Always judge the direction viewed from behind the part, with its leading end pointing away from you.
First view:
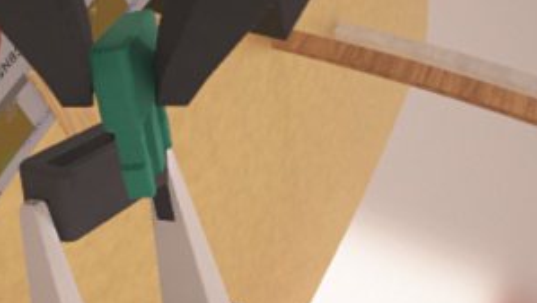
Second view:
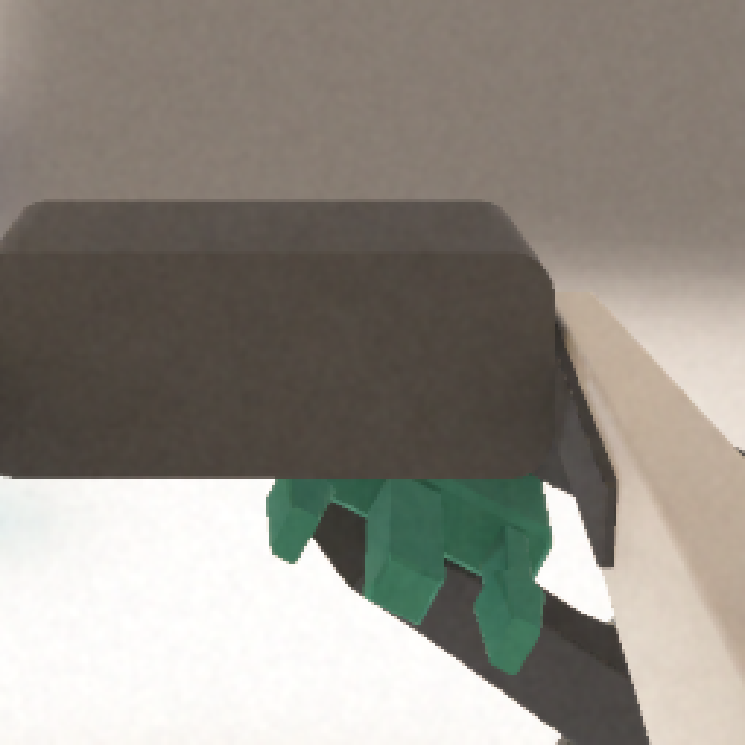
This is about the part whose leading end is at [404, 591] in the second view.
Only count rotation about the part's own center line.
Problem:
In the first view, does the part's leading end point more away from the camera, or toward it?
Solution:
away

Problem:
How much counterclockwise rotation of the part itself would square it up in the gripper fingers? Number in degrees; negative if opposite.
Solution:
13
